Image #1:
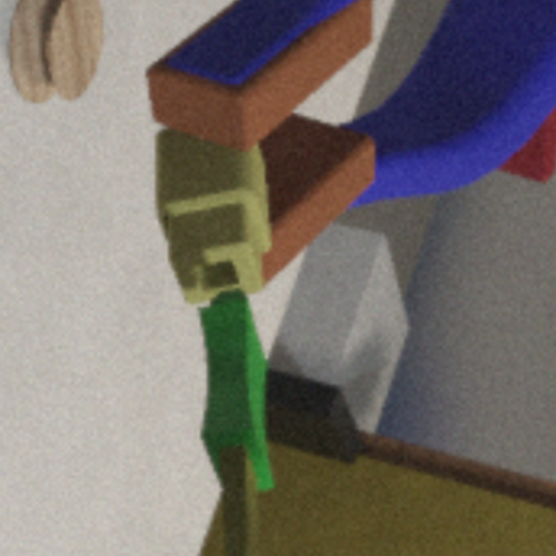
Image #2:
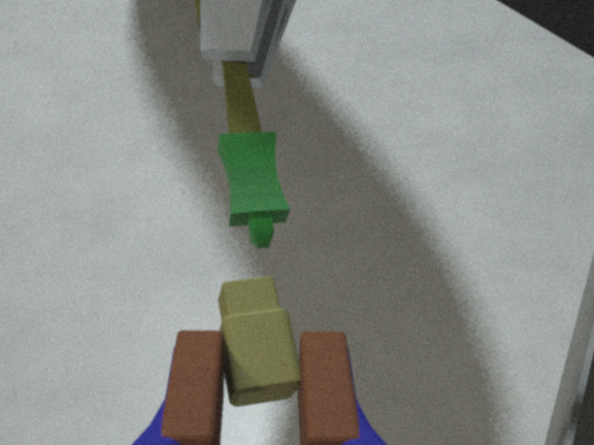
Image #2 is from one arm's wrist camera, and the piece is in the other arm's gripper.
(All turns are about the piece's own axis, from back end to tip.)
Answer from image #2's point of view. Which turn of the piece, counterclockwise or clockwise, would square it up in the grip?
counterclockwise
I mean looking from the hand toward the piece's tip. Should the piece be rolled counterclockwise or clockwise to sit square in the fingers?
clockwise
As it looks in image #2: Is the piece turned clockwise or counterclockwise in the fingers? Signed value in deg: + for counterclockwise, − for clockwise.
-19
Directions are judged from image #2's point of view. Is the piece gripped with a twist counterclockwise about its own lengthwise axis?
no
